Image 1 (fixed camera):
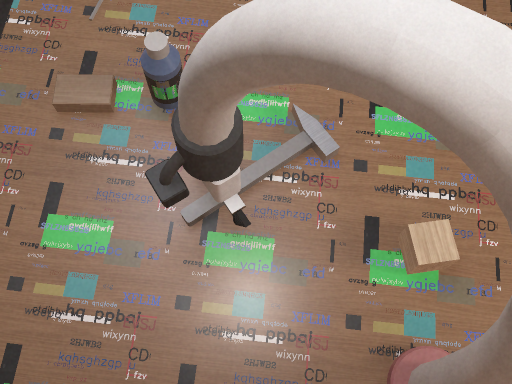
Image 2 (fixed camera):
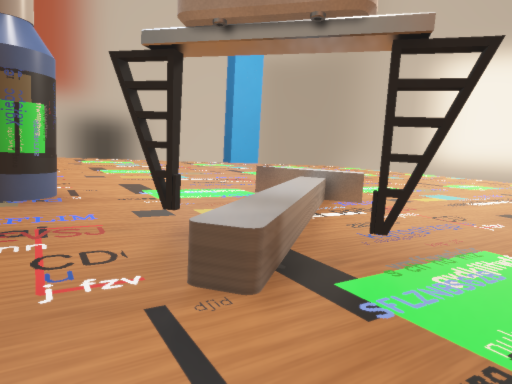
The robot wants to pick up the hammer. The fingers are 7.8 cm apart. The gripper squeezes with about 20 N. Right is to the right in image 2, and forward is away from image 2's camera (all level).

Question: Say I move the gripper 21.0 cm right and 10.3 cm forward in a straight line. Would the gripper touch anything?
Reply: Yes.
